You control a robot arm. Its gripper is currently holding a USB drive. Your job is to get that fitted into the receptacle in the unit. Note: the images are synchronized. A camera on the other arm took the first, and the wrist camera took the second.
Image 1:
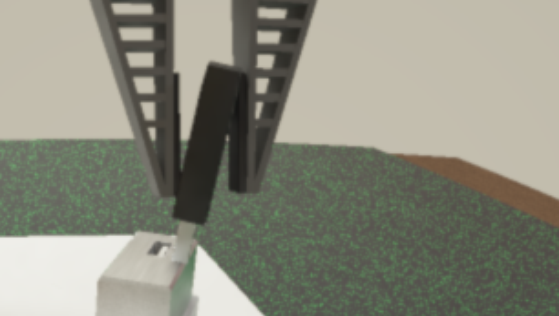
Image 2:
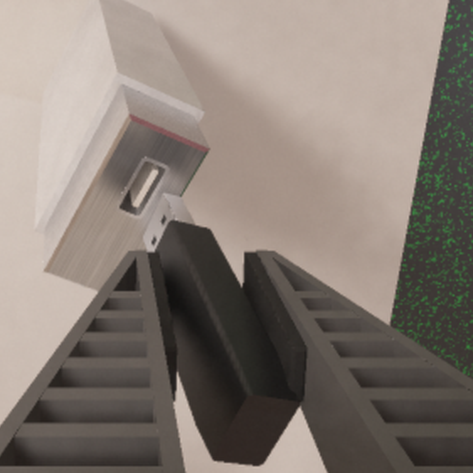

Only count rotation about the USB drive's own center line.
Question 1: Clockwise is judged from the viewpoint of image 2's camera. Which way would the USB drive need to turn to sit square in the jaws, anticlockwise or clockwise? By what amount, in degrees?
Anticlockwise, 21 degrees

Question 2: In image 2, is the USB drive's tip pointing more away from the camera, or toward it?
Away
